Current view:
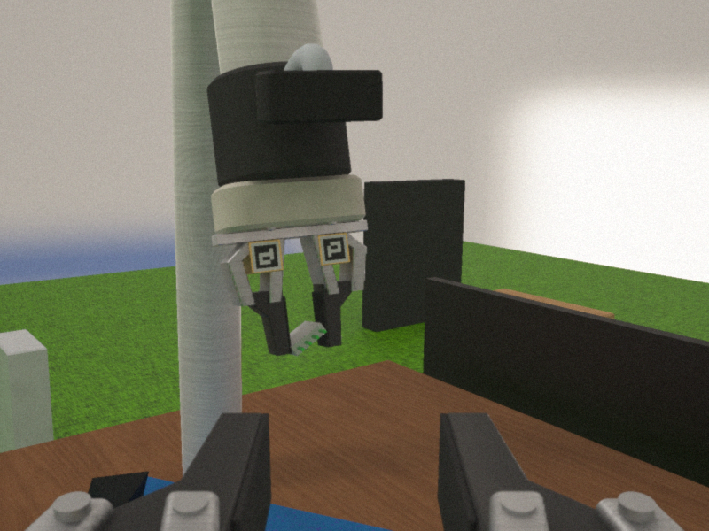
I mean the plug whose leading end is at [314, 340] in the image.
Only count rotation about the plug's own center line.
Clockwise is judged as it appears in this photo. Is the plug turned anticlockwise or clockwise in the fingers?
anticlockwise
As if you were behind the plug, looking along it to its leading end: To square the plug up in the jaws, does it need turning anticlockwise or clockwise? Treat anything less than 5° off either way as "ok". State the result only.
anticlockwise
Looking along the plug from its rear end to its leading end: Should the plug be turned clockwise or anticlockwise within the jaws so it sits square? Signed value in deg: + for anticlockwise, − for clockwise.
+29.8
